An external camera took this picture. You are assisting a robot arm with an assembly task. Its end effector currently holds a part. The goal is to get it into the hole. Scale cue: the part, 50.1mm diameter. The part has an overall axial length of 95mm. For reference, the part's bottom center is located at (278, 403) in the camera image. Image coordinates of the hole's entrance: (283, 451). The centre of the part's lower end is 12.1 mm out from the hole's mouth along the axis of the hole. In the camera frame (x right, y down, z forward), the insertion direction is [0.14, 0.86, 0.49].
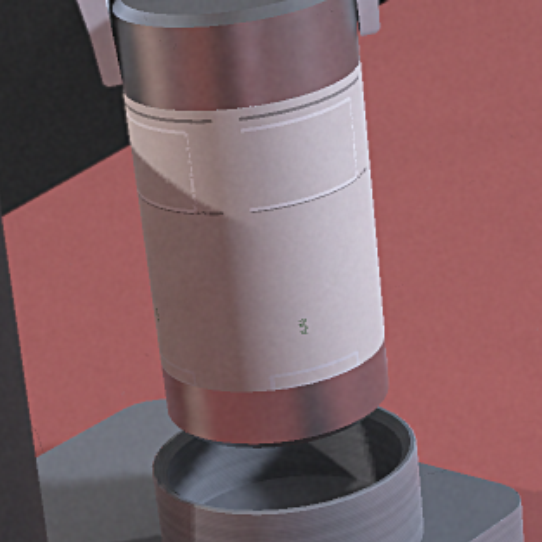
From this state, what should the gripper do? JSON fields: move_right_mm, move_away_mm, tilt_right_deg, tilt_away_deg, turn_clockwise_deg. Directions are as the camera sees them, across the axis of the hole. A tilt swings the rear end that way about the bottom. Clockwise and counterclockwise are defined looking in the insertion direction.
{"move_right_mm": -0.2, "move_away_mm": 0.2, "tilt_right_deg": 0, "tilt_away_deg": 0, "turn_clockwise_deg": 0}
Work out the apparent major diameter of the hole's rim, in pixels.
236 px
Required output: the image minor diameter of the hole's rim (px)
100 px
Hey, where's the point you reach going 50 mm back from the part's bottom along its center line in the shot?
(254, 192)
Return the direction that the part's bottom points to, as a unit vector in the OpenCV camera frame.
[0.14, 0.86, 0.49]
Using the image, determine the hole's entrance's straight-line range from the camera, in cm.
55.2 cm
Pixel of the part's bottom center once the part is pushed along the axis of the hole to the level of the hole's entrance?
(284, 452)
